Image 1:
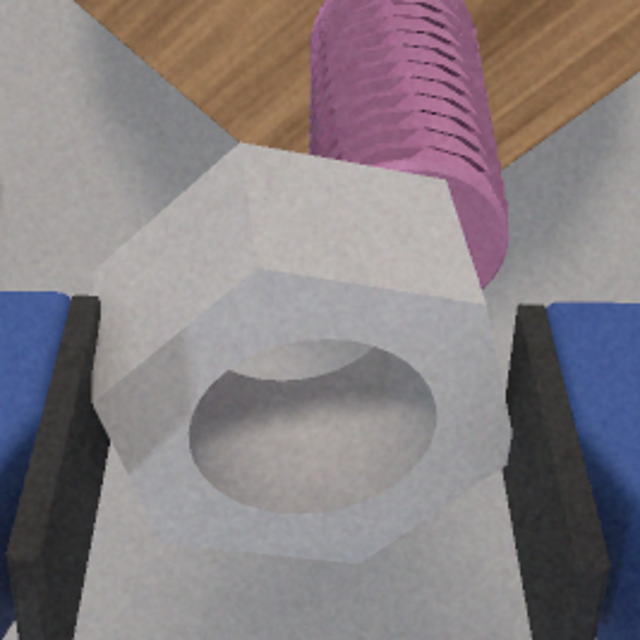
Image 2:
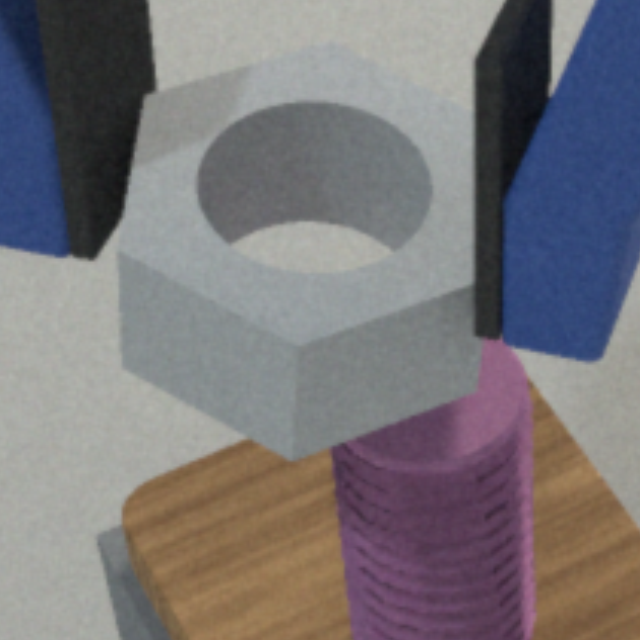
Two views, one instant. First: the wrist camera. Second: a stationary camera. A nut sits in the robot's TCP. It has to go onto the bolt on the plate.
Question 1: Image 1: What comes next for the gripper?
Swing the nut's tail end 7 degrees left, pivoting on its leading end. Move the nut 11.3 mm right and 1.1 mm to the far side. Then guide it straight on.
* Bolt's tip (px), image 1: (410, 246)
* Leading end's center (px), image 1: (292, 299)
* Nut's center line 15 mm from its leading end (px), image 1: (310, 414)
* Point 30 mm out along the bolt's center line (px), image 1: (429, 474)
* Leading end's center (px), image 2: (309, 304)
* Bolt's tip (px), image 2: (428, 388)
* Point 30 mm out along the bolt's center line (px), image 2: (413, 170)
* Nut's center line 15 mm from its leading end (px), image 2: (314, 199)
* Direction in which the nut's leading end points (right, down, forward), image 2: [-0.17, 0.67, 0.72]
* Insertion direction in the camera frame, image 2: [-0.06, 0.70, 0.71]
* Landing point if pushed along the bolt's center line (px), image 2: (316, 363)
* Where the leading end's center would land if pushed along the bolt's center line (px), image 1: (293, 242)
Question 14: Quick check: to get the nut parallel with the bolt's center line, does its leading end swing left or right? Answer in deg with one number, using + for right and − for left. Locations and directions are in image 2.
+6
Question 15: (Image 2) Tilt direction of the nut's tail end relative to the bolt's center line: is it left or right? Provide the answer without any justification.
Right
